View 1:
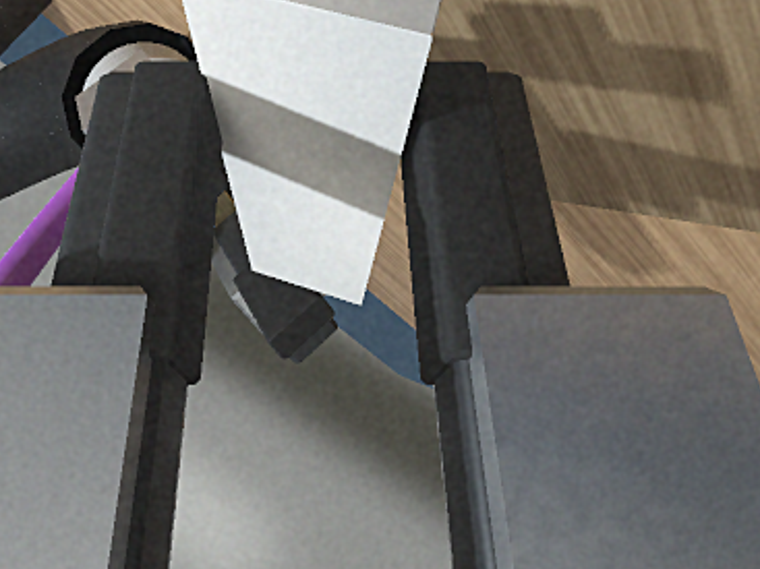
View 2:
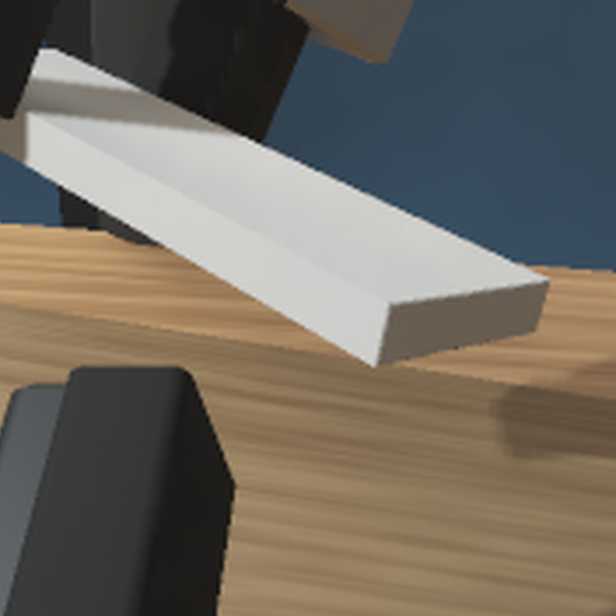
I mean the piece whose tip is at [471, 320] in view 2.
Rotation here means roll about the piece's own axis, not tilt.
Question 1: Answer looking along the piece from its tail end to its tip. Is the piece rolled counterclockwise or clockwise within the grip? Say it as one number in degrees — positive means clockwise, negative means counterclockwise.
17.5
